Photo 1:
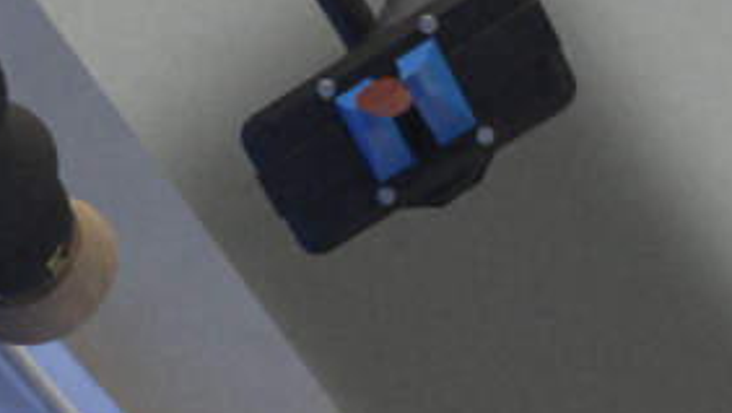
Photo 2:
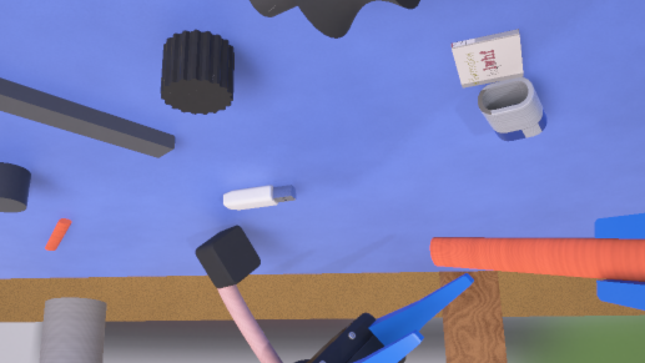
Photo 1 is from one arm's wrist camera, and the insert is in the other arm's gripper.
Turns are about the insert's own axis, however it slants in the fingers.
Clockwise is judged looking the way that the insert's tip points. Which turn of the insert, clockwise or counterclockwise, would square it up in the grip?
clockwise
